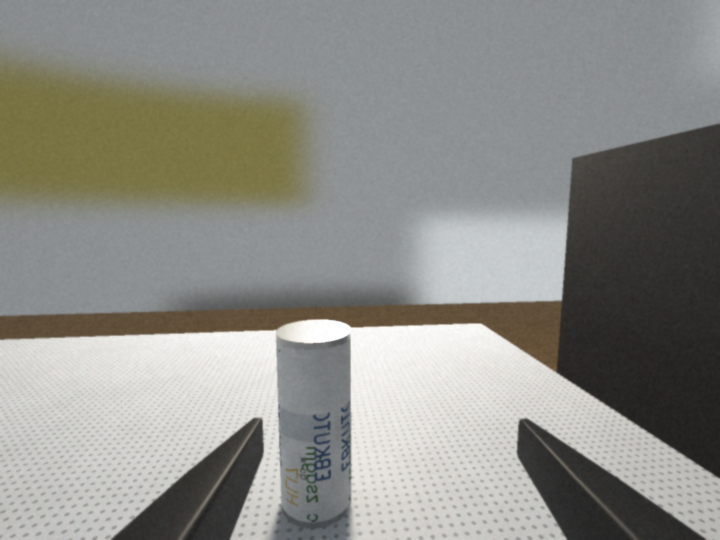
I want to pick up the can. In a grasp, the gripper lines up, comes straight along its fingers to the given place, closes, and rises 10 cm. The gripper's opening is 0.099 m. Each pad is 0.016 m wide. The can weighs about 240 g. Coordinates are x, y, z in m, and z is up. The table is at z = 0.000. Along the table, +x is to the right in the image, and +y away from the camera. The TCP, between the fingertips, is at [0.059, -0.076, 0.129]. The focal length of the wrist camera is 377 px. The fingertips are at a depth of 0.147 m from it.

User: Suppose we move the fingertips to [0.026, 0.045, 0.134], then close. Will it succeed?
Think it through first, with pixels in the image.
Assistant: Open fingertips: [259, 331] and [399, 331]
Their height above the table: 0.134 m
Way in: clear.
The fingers overlap it by 0.024 m from their tips.
Width at the pads: 0.052 m
Once gripped, the pads press on it about 10° from head-on.
Weight: about 240 g
Center of mass: [315, 418]
The pads can hold that.
Answer: Yes.

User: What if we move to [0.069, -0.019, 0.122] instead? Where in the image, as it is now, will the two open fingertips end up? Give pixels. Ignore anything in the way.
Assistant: [308, 387] and [492, 388]

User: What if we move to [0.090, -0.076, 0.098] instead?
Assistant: [341, 507] and [589, 509]

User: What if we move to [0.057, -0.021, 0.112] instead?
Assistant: [285, 406] and [468, 406]

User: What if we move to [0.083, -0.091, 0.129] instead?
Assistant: [320, 460] and [605, 462]
